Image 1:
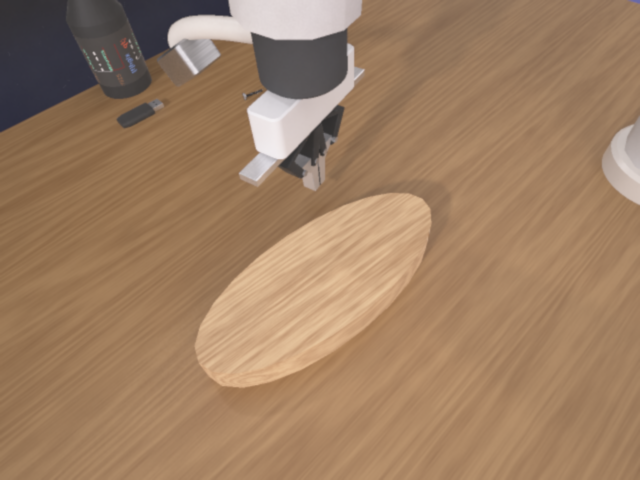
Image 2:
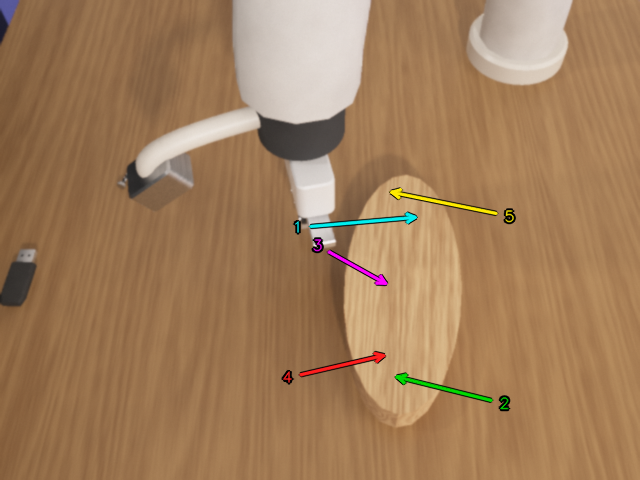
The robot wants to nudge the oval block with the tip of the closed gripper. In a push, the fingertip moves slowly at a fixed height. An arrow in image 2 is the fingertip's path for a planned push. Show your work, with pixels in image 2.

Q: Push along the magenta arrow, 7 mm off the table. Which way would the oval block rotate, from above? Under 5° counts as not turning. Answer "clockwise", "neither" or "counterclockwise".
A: Center of mass: (401, 289)
Path: (329, 251) to (385, 283)
Looking along the push, its line passes 1 mm left of the center of mass.
That leaves almost no lever to turn it.
Answer: neither
